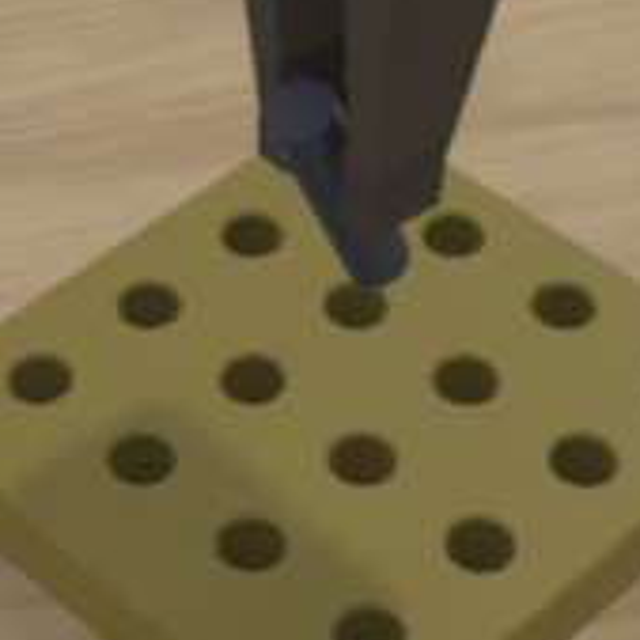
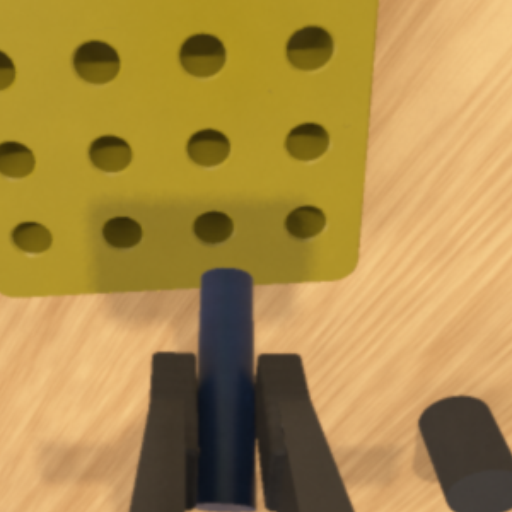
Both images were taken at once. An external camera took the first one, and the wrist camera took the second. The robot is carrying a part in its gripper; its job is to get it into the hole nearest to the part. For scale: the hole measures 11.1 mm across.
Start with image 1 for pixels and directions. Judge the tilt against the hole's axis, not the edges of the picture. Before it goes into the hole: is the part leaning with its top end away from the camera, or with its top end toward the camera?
toward
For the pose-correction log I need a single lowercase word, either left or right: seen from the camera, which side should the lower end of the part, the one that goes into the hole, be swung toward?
left
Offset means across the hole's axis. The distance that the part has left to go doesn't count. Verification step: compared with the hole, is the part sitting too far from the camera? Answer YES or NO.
NO
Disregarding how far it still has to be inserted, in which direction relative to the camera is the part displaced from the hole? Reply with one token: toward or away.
toward
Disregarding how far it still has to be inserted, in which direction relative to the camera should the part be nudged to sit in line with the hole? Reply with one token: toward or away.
away
